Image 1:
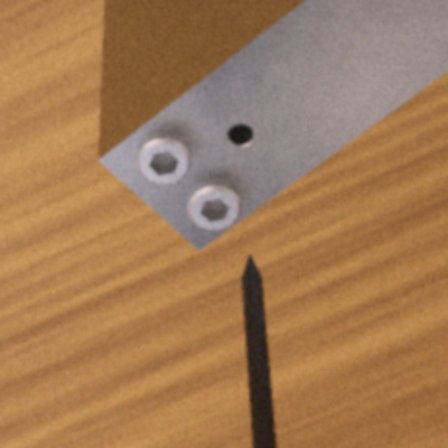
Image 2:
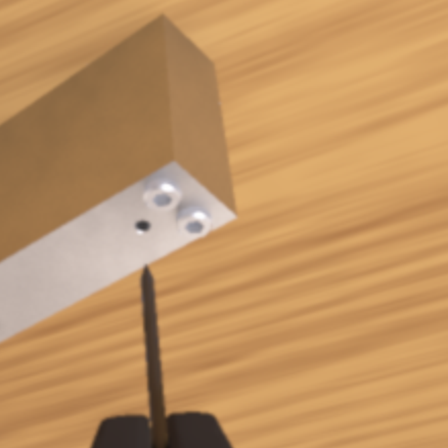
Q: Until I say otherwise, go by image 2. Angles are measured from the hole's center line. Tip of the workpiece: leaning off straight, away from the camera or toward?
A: Away
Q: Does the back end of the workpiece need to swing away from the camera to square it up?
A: Yes
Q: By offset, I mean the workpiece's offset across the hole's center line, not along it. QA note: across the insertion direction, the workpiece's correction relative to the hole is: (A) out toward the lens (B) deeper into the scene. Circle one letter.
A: B
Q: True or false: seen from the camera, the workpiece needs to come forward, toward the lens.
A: False
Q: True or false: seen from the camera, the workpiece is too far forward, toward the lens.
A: True
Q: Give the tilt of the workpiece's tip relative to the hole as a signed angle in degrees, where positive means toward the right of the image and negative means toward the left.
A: -2°
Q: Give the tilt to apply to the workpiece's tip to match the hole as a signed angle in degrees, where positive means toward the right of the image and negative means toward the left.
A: +2°
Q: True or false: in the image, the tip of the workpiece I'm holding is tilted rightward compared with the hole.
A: False
